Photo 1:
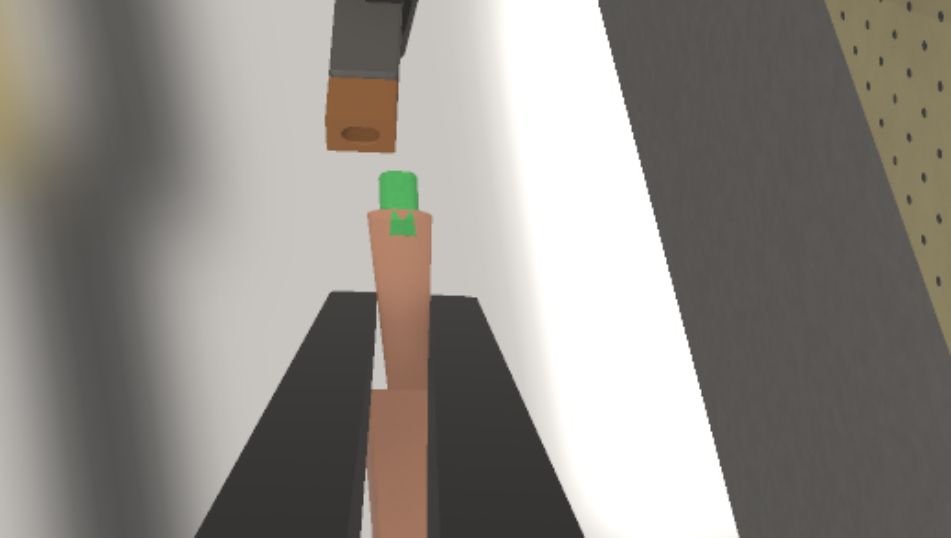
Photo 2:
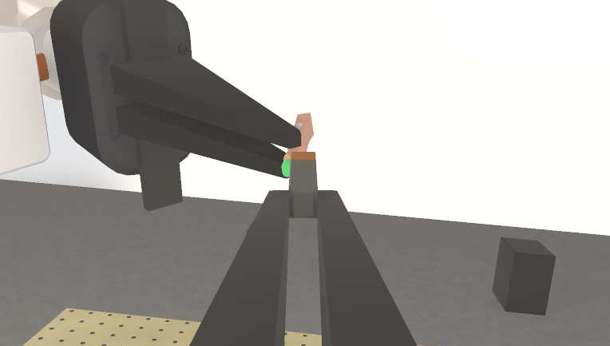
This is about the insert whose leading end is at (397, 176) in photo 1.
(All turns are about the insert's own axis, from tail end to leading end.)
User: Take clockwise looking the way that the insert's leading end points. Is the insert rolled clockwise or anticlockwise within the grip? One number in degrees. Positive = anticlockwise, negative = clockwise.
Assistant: -9.7

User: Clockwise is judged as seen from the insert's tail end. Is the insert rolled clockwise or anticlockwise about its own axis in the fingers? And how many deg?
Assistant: 9.7° clockwise

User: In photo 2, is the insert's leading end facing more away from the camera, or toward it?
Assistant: Toward

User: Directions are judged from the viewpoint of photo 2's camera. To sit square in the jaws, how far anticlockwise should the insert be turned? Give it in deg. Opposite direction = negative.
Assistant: -9.7
